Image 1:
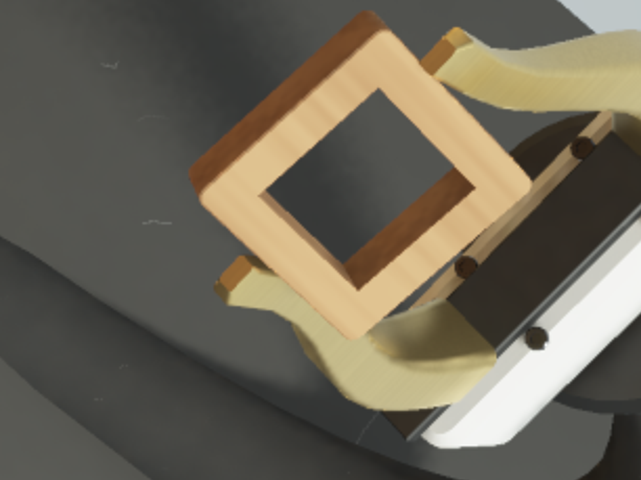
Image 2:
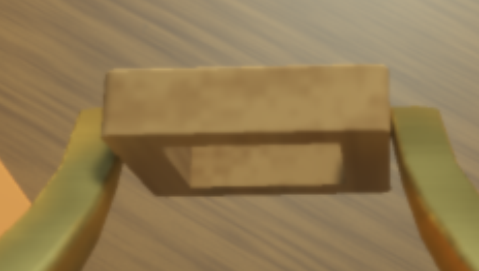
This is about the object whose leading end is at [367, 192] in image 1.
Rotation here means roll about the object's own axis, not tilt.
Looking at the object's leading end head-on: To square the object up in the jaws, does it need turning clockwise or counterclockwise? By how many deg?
Counterclockwise, 6°
